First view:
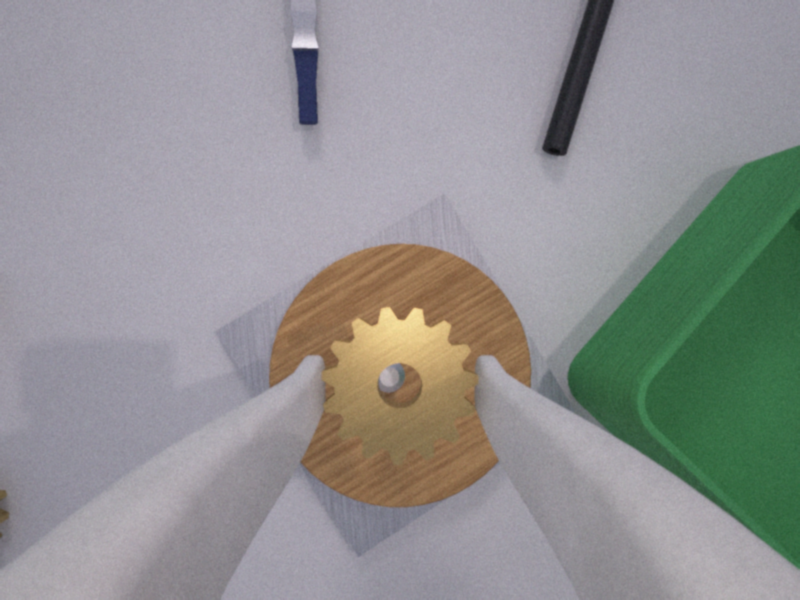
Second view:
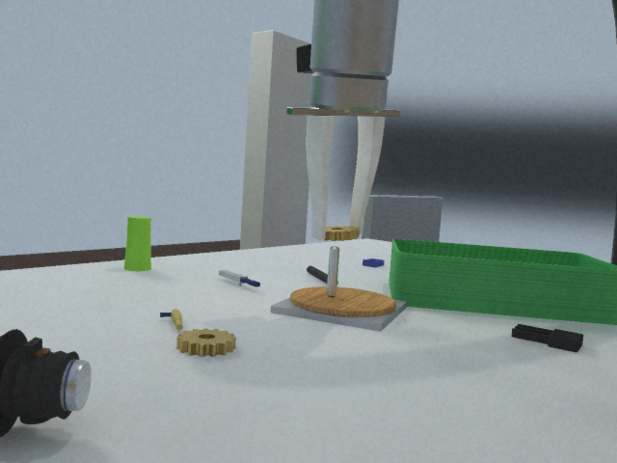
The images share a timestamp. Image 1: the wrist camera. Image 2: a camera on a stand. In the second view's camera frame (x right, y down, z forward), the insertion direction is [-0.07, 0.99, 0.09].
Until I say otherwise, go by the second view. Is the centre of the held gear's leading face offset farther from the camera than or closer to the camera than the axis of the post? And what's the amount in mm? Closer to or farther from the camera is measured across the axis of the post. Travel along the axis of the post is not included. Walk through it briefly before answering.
Leading end at [337, 237], post at [334, 246]
Gap along the axis ≈ 8.7 mm
Pushed straight on, it lands at [336, 246]
Its miss has a component of 0.2 px farther from the camera
Scale that way ≈ 0.13 px/mm
Offset = 0.2 / 0.13 = 1.5 mm
Final answer: Farther, 1.5 mm

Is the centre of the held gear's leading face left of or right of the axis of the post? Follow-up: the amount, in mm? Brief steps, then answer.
Leading end at [337, 237], post at [334, 246]
Gap along the axis ≈ 8.7 mm
Pushed straight on, it lands at [336, 246]
Its miss has a component of 1.7 px right
Scale that way ≈ 1.05 px/mm
Offset = 1.7 / 1.05 = 1.6 mm
Final answer: Right, 1.6 mm

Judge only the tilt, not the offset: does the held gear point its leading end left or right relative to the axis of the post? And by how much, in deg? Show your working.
Leading end at [337, 237]
10 mm back along its center line: [337, 226]
If it were straight, that would be at [338, 226]
The difference has a component of 0.9 px left
At about 1.05 px/mm, that's 0.9 / 1.05 = 0.9 mm
Its tail end leans asin(0.9 / 10) = 5° that way, so its leading end points right
Final answer: Right, 5°
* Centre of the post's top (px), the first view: [389, 376]
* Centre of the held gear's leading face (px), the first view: [399, 381]
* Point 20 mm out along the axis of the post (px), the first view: [396, 387]
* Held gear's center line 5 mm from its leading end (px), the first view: [399, 383]
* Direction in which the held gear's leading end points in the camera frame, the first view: [0.00, 0.01, 1.00]
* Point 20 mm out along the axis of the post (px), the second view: [336, 225]
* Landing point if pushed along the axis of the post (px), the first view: [396, 376]
